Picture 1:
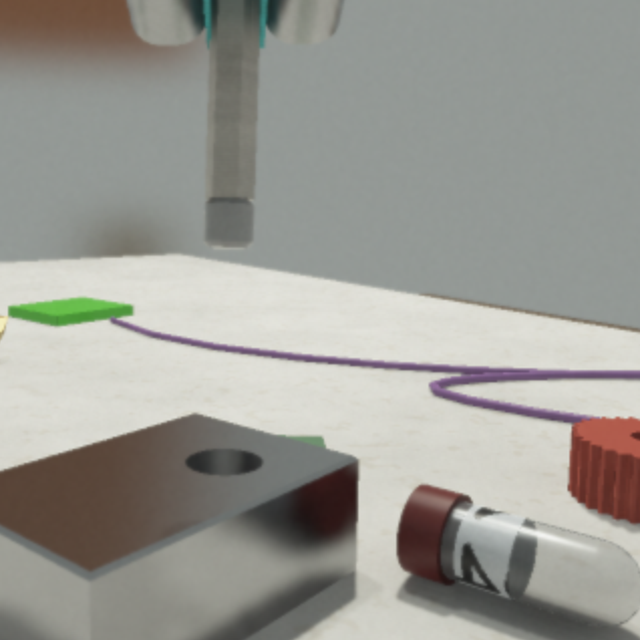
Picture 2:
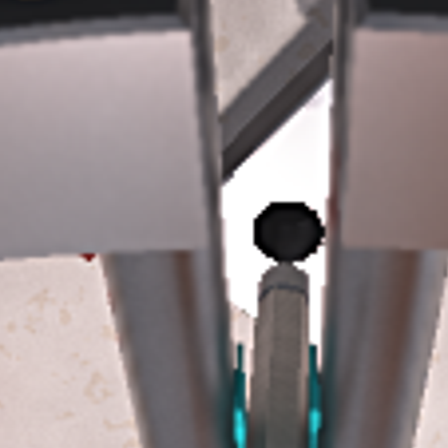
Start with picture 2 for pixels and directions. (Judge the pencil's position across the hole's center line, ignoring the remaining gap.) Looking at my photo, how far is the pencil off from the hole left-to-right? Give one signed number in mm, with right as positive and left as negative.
-1 mm

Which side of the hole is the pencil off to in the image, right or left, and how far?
Left, 1 mm

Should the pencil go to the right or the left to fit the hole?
It should go to the right.

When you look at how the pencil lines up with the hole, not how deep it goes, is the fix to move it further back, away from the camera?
Yes

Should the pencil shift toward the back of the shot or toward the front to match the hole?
Toward the back

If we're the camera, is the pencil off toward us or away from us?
toward us

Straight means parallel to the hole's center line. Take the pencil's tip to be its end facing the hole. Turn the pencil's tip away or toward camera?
away

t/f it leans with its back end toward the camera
false

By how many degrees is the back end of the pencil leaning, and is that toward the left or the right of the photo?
2°, toward the left.

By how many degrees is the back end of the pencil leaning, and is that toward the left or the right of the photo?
2°, toward the left.
